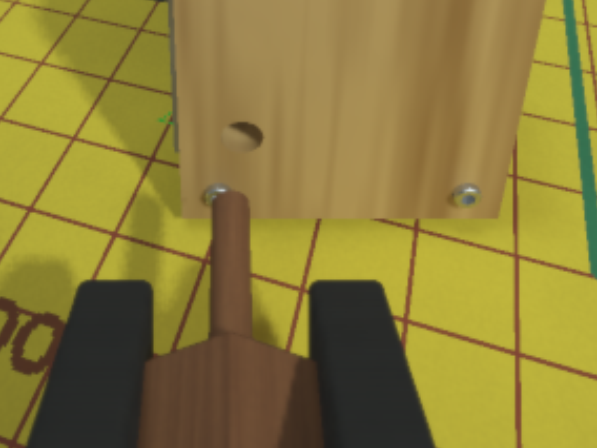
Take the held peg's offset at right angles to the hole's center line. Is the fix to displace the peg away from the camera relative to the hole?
Yes
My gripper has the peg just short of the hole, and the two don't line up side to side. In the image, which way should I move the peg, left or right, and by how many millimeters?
Right, 1.6 mm
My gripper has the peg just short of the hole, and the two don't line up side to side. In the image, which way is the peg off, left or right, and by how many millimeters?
Left, 1.6 mm
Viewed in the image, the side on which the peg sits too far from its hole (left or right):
Left
